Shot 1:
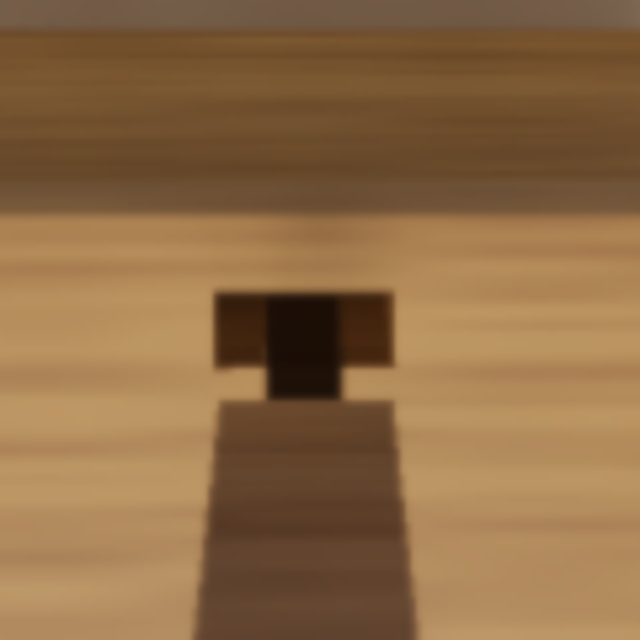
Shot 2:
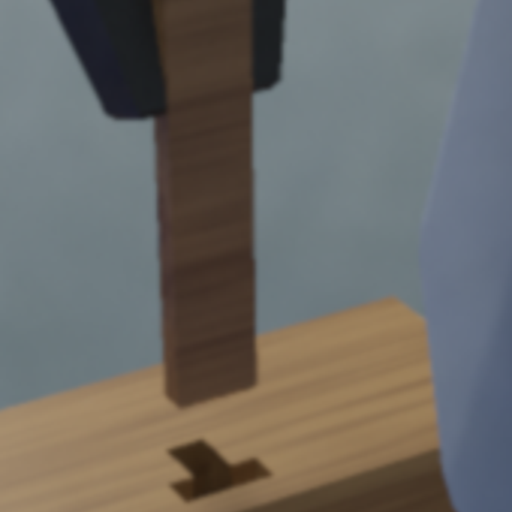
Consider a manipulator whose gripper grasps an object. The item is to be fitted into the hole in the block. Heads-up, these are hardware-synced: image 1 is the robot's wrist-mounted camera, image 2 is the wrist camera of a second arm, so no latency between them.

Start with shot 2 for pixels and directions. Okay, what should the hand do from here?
Move the object 0.6 mm to the right and 1.4 mm toward the viewer. Then guide it straight in.
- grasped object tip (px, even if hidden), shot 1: (305, 486)
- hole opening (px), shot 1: (304, 387)
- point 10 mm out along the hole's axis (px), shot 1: (306, 463)
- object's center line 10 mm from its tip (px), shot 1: (305, 580)
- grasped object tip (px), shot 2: (197, 382)
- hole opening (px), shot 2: (207, 466)
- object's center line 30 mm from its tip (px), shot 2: (188, 104)
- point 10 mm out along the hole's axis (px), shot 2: (203, 380)
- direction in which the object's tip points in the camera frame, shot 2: [0.03, 0.84, 0.54]
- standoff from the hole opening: 9.0 mm
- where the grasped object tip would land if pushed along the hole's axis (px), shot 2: (200, 459)
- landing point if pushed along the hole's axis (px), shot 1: (304, 416)

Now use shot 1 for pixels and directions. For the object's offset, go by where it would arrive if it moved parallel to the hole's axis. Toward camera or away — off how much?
1.5 mm away from the camera.
